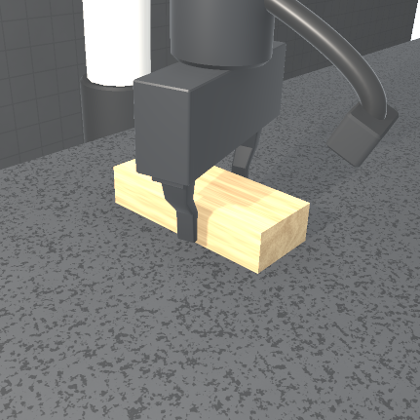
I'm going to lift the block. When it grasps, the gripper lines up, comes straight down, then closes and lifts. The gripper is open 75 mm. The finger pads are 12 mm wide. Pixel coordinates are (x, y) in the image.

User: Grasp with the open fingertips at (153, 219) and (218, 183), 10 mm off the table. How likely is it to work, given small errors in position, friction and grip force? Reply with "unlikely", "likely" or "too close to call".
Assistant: likely
